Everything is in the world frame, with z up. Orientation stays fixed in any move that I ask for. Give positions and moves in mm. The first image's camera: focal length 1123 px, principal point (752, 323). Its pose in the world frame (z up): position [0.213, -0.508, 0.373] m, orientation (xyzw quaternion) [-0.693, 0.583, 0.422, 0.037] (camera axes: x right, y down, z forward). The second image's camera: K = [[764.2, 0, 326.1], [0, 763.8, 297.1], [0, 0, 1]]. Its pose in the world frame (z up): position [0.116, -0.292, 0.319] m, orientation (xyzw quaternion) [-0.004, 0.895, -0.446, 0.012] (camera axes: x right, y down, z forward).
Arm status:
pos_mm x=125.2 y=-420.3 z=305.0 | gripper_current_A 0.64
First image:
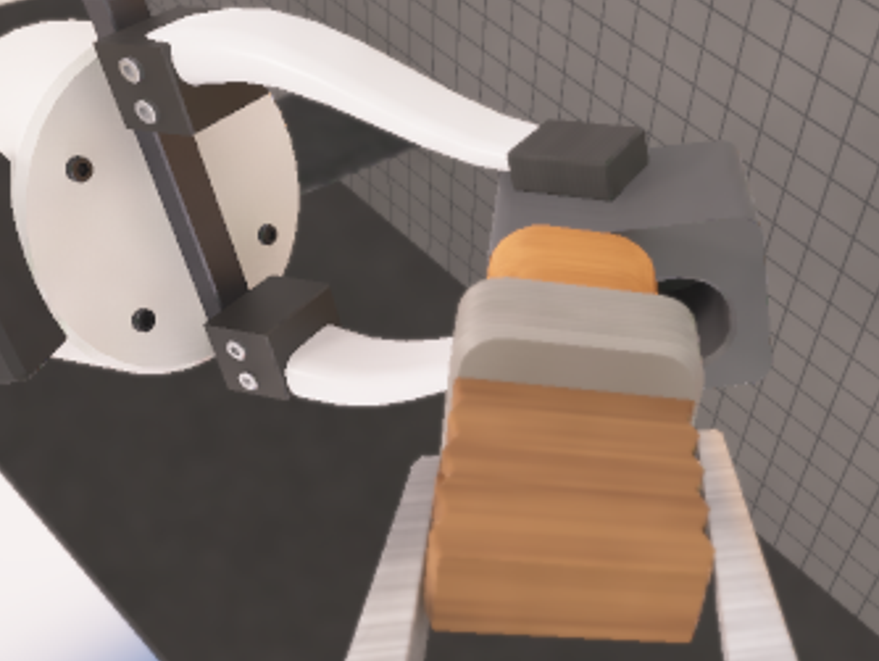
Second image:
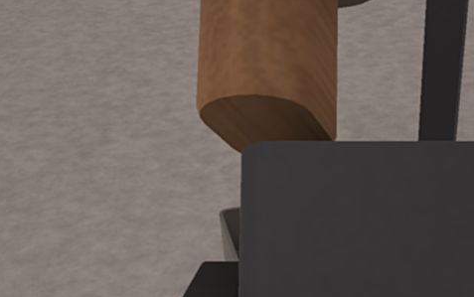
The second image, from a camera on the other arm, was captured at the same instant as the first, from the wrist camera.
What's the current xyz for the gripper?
x=125.2 y=-420.3 z=305.0

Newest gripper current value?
0.64 A

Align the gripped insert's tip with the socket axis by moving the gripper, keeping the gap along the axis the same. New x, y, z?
x=109.0 y=-428.1 z=296.9
